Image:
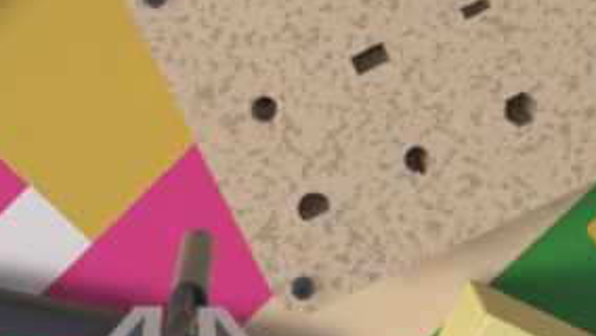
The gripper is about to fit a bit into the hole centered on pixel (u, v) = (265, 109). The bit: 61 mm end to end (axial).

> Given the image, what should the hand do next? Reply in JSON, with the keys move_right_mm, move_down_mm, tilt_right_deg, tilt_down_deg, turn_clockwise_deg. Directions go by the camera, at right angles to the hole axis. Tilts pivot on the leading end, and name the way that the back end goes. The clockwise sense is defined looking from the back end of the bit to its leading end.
{"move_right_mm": 11.8, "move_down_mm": -0.5, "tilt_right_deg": 2, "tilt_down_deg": 2, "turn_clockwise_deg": 0}
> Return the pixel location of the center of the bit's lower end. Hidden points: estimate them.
(198, 243)
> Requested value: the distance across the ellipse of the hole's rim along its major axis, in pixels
26 px
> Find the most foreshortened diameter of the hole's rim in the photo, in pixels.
26 px
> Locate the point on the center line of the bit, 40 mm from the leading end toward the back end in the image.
(184, 332)
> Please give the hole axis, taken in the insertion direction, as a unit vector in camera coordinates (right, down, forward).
[-0.06, -0.30, 0.95]
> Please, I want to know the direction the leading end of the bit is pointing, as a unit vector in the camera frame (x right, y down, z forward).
[-0.03, -0.27, 0.96]
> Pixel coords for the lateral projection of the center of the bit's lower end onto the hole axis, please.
(287, 239)
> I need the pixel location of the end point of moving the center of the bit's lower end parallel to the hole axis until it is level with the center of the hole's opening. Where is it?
(200, 112)
